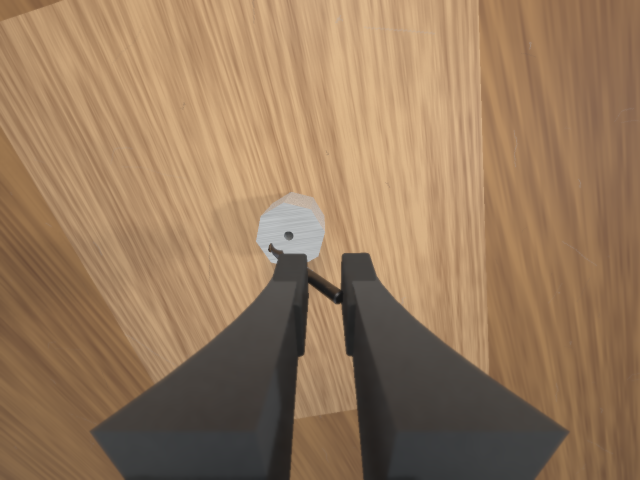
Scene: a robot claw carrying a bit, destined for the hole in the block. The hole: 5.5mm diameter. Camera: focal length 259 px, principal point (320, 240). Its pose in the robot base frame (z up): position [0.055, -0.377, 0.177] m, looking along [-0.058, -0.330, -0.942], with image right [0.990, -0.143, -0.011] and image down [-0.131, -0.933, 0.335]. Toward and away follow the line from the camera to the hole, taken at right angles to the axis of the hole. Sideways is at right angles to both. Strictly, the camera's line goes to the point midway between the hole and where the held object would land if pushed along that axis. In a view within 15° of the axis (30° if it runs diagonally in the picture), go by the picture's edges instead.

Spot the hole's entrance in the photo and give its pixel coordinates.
(288, 235)
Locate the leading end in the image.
(270, 247)
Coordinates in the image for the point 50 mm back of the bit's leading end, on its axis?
(331, 291)
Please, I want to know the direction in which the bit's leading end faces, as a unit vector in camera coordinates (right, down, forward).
[-0.55, -0.27, 0.79]
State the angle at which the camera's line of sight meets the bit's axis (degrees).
30°
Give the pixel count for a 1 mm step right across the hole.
1.8
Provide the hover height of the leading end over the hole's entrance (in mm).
23.5 mm
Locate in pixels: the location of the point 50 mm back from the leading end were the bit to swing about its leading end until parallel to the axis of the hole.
(238, 307)
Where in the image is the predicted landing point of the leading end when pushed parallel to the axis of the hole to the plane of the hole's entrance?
(278, 232)
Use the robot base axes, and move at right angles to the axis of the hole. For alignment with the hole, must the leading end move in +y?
No
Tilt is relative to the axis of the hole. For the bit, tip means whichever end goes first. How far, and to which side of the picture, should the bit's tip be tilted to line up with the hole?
30° to the right
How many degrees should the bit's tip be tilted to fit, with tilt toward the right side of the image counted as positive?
30°
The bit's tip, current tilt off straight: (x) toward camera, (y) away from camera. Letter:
y
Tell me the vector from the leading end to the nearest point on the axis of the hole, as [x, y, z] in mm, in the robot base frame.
[5.5, -2.8, 0.0]
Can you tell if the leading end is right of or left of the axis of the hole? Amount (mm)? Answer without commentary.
Left, 6.1 mm
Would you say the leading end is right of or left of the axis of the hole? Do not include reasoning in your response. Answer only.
Left
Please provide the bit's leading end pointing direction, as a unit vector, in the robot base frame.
[-0.56, 0.08, -0.83]
